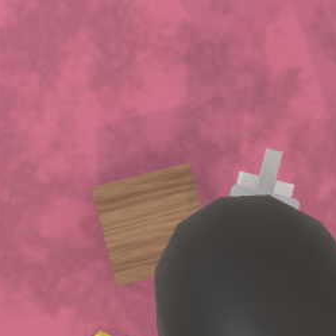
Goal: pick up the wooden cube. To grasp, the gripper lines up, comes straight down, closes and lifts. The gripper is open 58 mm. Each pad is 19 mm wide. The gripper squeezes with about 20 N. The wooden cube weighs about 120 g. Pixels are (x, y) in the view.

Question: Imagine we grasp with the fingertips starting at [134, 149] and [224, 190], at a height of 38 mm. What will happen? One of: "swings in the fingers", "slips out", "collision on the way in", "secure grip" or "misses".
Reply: slips out
